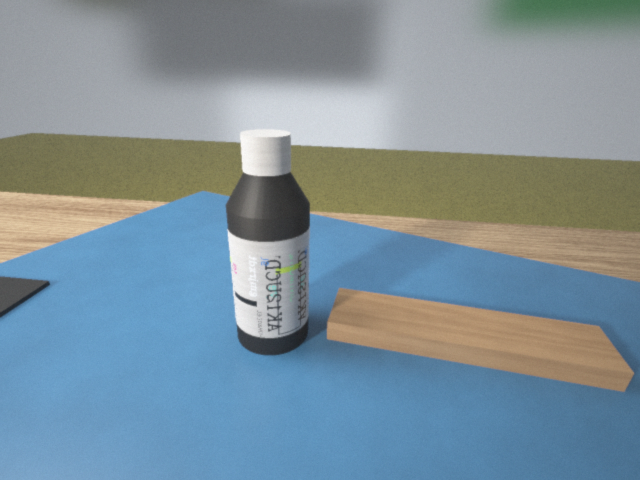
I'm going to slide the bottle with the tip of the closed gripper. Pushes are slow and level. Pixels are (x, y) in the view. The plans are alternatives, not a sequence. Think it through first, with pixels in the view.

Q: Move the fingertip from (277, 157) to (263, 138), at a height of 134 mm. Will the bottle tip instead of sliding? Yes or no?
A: Center of mass: (270, 258)
The push is 134 mm up, and the edge of the base is 25 mm past the center of mass.
Tipping takes table friction over about 0.2, and most tables have more.
Answer: Yes

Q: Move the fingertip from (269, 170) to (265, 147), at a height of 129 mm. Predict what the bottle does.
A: Center of mass: (270, 258)
The push is 129 mm up, and the edge of the base is 25 mm past the center of mass.
Tipping takes table friction over about 0.2, and most tables have more.
Answer: It starts to tip over.
